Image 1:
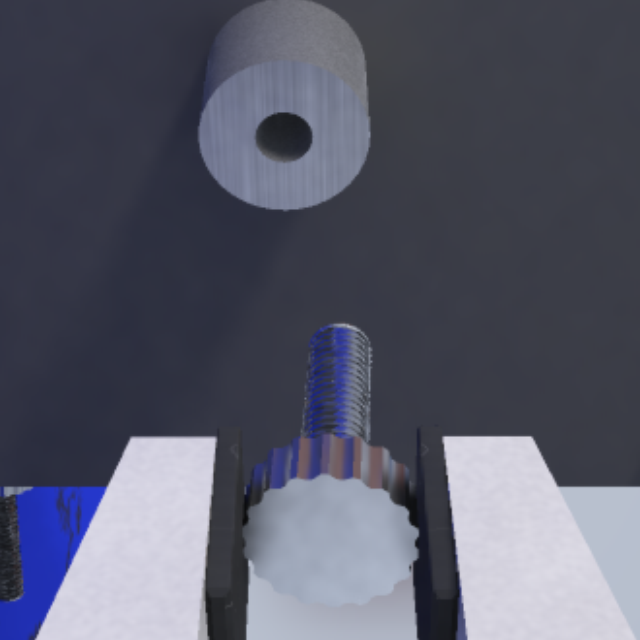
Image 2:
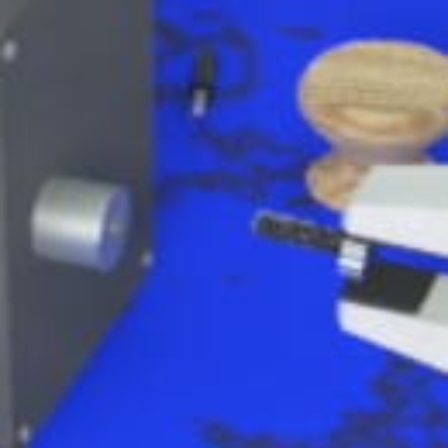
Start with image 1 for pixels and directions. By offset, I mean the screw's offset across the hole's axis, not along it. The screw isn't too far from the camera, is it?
Yes, it is.
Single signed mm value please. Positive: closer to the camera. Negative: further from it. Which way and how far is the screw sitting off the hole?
-4.8
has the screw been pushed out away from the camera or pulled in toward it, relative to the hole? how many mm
pushed out away from the camera, 4.8 mm
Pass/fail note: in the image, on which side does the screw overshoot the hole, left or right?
Right
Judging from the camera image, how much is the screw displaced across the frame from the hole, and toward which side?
5.8 mm toward the right
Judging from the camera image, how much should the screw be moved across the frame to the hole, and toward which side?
5.8 mm toward the left
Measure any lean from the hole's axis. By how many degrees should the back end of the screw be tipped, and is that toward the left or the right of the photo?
3°, toward the right.
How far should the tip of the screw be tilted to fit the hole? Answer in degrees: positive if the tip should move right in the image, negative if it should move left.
-3°
